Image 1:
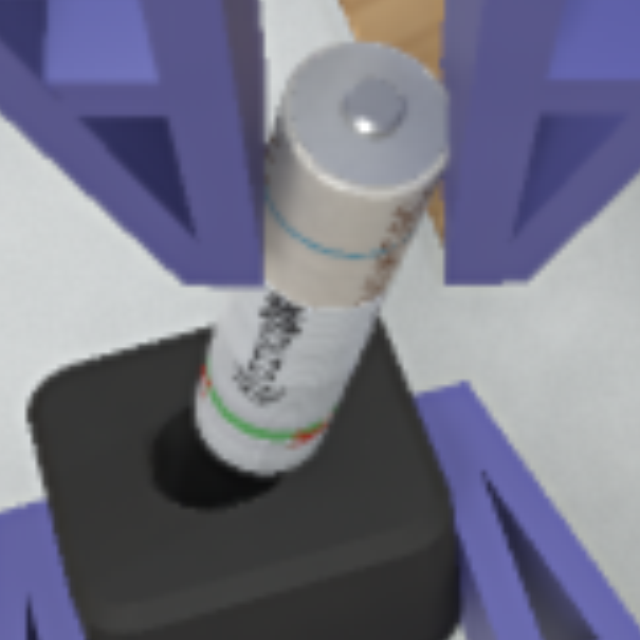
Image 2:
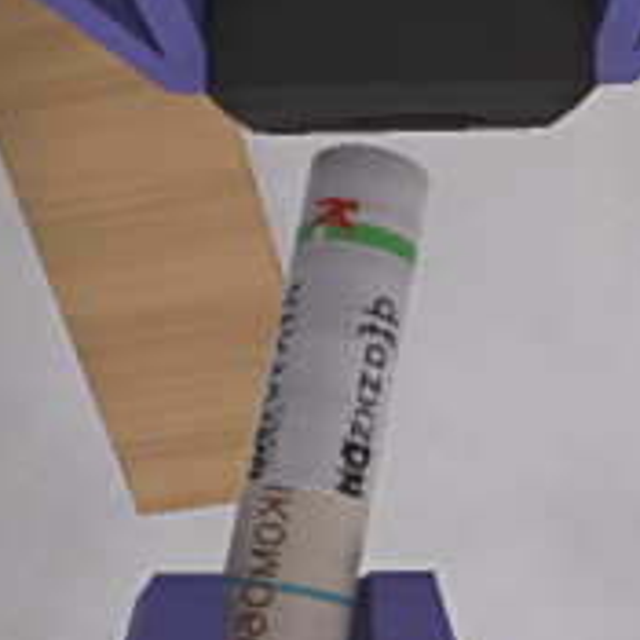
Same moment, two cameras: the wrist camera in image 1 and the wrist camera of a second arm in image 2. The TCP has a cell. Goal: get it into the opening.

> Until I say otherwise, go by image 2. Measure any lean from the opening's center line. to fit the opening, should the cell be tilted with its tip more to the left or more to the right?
left
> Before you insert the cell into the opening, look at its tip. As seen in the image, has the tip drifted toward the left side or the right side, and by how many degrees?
The right side, 11 degrees
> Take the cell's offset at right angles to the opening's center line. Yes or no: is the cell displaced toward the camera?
Yes
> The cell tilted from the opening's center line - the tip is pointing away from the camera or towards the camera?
away
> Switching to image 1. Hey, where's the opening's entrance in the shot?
(218, 448)
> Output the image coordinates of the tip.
(260, 413)
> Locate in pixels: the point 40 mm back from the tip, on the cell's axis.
(357, 150)
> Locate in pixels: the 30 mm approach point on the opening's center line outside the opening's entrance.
(151, 177)
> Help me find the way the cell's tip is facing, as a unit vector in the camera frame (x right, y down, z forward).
[-0.21, 0.31, 0.93]
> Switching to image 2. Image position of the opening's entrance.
(415, 120)
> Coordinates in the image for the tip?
(372, 168)
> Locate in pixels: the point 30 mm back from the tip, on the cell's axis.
(304, 510)
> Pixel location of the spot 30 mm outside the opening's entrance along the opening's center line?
(423, 461)
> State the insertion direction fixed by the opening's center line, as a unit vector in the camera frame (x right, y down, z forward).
[-0.02, -1.00, -0.04]
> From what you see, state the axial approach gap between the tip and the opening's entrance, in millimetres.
4.1 mm
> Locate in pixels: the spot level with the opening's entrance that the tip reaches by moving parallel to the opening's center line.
(370, 120)
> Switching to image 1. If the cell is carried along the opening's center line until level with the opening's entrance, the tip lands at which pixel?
(267, 445)
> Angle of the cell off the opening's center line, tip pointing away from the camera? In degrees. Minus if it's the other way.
19
